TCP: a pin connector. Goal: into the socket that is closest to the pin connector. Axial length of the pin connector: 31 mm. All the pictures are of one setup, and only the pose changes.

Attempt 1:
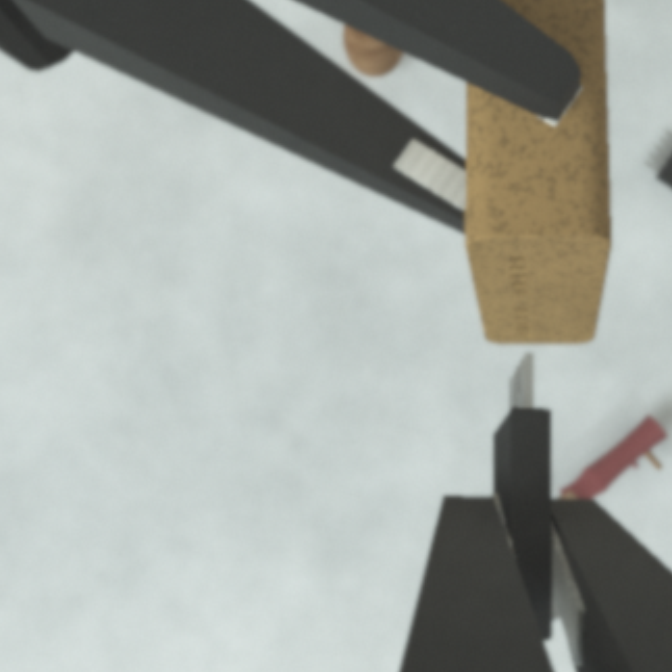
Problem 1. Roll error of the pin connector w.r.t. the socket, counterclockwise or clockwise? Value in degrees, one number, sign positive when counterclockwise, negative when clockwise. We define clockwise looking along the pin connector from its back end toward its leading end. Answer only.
-8
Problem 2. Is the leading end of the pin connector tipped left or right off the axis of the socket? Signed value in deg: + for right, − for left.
1
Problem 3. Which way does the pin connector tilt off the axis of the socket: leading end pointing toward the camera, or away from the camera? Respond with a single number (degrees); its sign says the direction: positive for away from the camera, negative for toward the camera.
0
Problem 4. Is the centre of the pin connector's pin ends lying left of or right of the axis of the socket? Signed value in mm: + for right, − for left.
0
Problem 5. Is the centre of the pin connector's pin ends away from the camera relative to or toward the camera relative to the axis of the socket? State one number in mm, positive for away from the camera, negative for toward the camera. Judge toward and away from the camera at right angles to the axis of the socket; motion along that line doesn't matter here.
2
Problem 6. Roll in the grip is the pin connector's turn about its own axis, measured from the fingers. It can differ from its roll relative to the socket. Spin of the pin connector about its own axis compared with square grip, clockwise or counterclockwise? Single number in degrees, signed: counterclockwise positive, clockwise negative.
0
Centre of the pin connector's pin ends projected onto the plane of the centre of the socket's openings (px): (520,280)

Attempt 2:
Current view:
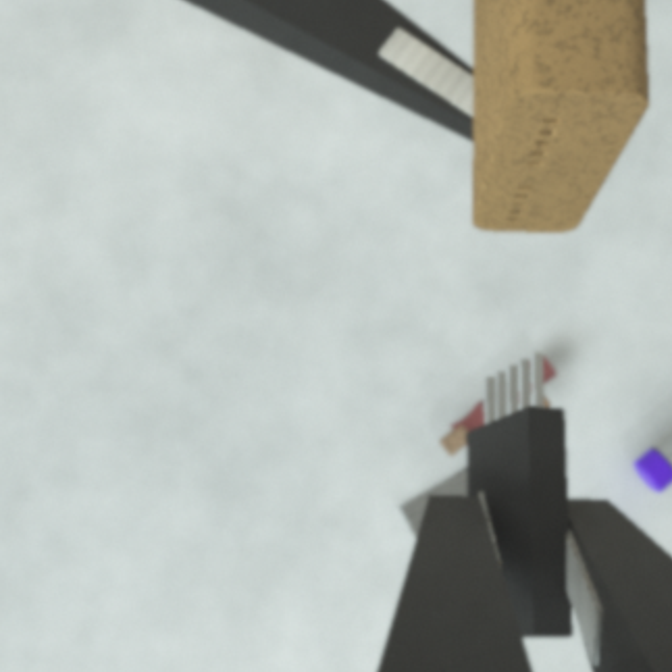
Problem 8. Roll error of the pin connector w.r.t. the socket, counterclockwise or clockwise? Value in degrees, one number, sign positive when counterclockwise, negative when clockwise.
-17
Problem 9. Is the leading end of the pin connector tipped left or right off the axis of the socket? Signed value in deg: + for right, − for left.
-1
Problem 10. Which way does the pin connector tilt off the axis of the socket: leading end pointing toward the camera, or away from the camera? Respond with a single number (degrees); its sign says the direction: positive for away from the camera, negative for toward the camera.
2
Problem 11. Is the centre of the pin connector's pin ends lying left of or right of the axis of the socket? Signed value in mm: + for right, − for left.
-4
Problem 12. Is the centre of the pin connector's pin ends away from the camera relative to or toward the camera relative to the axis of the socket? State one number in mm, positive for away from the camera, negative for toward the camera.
3
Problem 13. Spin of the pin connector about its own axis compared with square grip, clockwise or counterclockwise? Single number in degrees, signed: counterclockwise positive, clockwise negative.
-17
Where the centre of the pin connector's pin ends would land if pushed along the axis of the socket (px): (511,153)

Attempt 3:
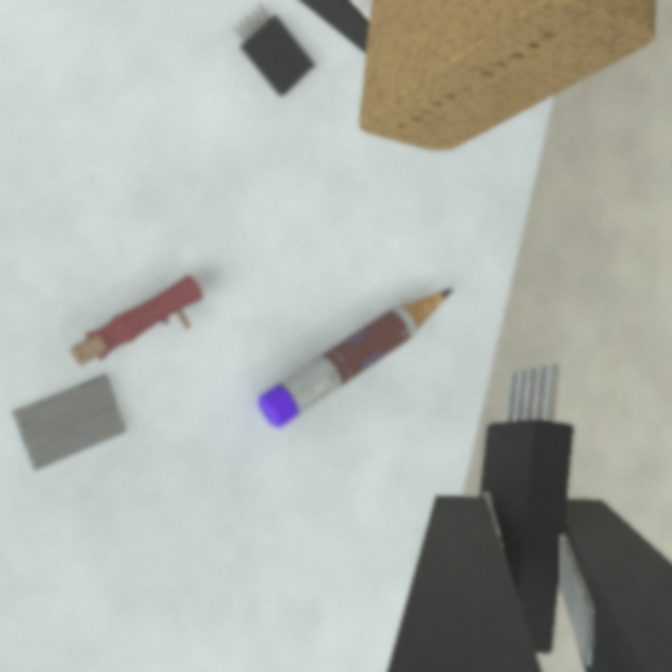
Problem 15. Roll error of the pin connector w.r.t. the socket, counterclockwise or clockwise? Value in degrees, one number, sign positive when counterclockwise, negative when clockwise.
14
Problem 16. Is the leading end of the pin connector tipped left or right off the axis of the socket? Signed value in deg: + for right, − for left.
2
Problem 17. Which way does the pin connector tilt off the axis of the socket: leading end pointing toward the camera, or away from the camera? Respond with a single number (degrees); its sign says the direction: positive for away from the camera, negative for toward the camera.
-3
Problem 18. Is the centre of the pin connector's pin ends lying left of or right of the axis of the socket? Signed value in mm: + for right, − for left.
5
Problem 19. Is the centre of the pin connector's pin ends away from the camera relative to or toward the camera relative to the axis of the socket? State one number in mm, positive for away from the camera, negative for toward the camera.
4
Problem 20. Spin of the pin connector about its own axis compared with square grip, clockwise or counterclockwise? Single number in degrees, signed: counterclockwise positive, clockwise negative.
-11
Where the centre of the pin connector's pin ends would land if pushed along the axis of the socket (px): (553,73)

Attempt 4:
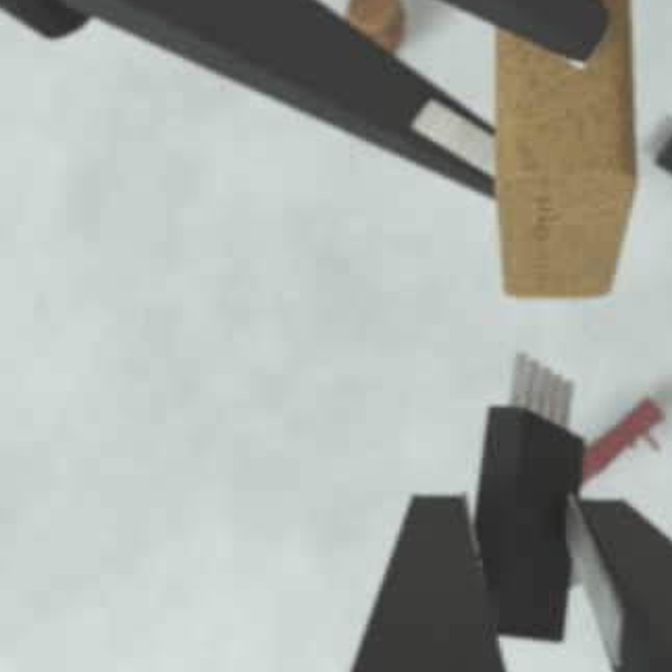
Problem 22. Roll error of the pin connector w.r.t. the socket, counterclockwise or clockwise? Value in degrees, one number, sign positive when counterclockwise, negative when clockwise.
24
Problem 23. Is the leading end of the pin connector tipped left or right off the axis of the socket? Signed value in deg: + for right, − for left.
7
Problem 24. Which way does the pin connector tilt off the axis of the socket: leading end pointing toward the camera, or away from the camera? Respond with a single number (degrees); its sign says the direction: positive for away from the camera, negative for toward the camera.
0
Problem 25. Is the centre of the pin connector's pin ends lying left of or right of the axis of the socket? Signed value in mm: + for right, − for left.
0
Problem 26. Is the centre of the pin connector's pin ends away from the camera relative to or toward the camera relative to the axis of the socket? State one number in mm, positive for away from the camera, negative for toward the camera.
0
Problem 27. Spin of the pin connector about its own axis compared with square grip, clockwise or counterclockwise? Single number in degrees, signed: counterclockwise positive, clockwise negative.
32
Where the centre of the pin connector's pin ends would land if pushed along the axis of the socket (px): (544,220)

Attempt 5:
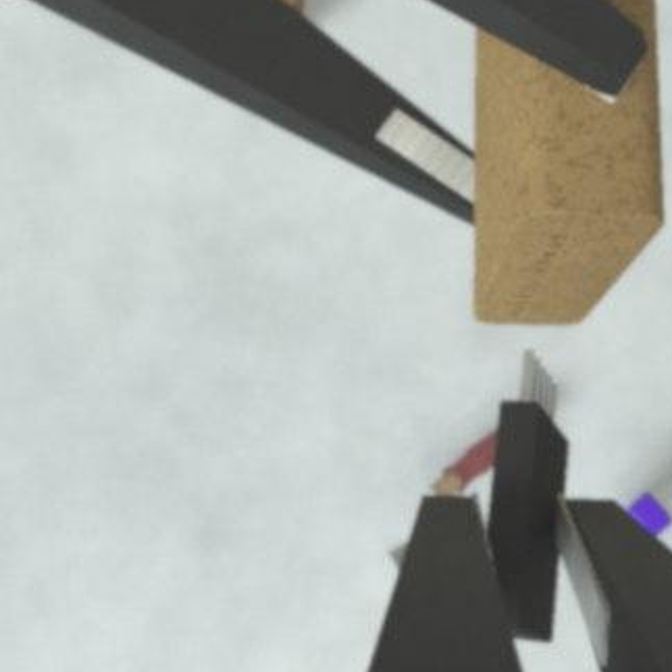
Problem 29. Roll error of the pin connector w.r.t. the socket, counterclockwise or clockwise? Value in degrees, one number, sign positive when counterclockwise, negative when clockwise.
21
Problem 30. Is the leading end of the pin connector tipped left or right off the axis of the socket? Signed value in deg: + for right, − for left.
6
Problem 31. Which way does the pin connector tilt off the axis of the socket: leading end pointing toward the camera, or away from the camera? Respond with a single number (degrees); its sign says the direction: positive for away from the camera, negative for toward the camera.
5
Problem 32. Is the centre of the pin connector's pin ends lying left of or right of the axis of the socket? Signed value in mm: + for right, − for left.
-1
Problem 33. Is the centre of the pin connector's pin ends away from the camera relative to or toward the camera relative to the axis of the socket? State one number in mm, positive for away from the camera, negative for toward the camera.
6
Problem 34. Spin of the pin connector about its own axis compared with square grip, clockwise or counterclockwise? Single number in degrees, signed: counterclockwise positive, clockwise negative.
20
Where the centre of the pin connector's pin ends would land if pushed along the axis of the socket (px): (541,269)

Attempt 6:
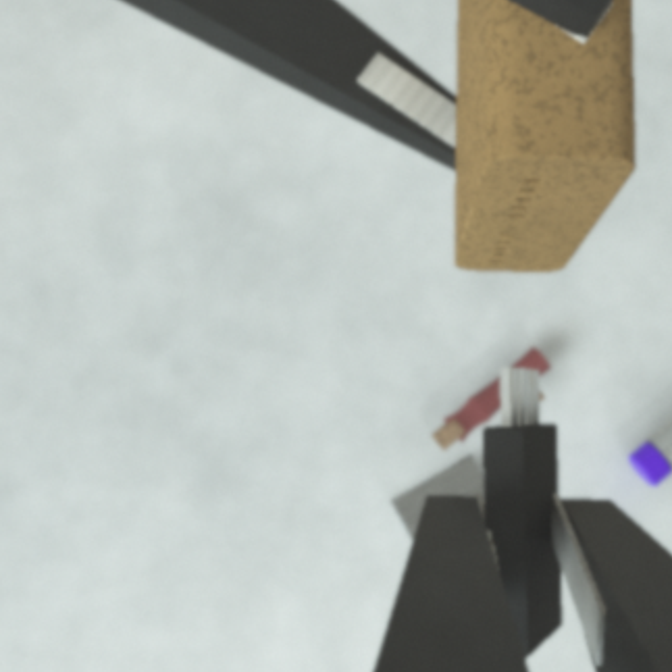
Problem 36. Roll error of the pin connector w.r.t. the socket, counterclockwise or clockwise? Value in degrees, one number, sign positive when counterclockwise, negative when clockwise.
21
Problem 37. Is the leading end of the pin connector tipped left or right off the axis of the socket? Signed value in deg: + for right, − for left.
-1
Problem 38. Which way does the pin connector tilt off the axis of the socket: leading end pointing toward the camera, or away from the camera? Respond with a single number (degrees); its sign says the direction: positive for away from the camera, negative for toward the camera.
-7
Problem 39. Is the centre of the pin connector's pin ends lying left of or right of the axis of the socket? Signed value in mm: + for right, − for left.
0
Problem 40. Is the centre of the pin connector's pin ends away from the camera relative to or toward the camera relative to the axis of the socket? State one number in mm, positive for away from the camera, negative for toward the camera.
5
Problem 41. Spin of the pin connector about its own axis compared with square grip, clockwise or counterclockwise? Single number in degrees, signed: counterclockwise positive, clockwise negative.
21
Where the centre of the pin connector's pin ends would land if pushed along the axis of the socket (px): (520,212)

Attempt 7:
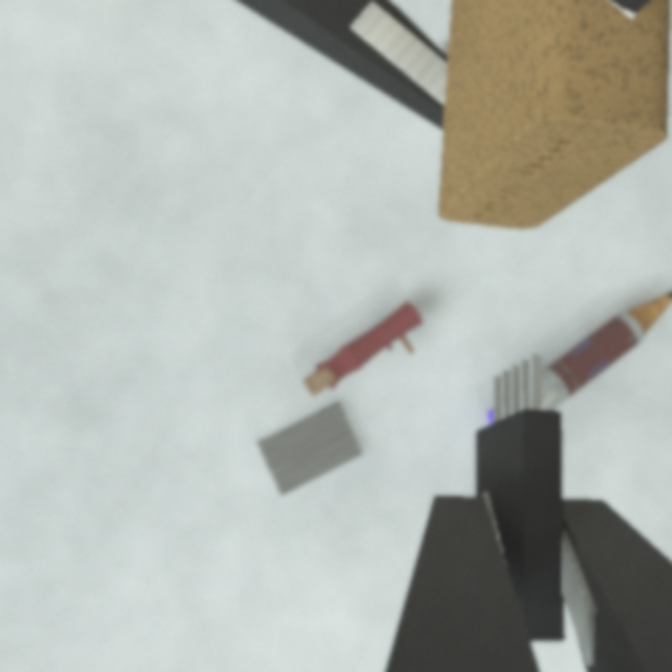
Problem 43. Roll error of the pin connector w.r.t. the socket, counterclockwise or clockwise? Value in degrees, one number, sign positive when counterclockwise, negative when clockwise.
-1
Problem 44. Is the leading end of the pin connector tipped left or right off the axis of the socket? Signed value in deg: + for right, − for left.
-3
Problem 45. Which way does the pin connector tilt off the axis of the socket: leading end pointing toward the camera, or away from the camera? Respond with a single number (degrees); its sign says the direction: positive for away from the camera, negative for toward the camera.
4
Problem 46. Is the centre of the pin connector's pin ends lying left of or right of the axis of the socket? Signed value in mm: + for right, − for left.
-2
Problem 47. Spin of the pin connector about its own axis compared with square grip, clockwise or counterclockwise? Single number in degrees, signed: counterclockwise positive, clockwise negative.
-11
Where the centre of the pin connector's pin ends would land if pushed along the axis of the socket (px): (525,158)

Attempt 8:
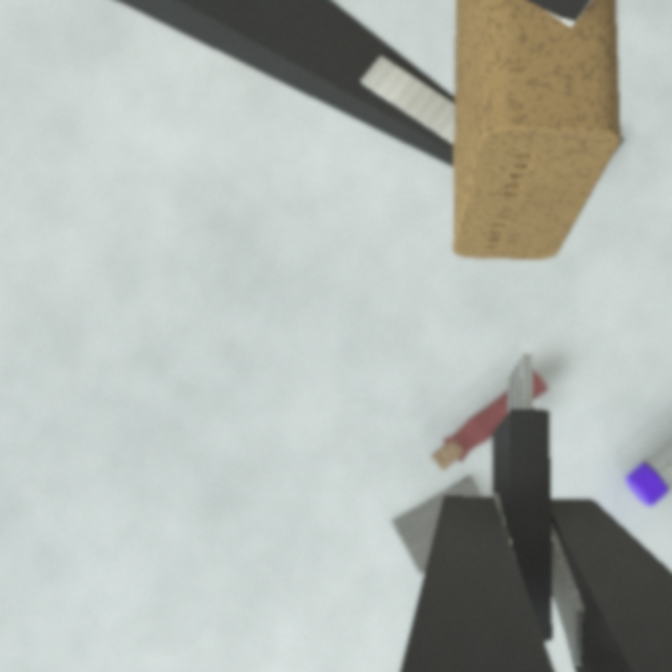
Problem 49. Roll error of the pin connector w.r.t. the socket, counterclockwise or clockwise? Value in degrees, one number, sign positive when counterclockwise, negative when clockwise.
0
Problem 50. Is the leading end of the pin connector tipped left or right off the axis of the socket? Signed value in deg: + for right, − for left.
0
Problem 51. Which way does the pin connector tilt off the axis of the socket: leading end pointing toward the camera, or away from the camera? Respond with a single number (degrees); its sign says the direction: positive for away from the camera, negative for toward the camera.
0
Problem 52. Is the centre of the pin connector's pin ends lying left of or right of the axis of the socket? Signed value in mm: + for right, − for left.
0
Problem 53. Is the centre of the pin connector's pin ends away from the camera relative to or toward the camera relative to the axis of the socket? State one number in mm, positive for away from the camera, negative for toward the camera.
0
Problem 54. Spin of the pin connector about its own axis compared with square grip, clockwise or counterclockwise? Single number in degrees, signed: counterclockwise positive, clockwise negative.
0
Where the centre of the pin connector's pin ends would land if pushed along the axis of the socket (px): (518,177)
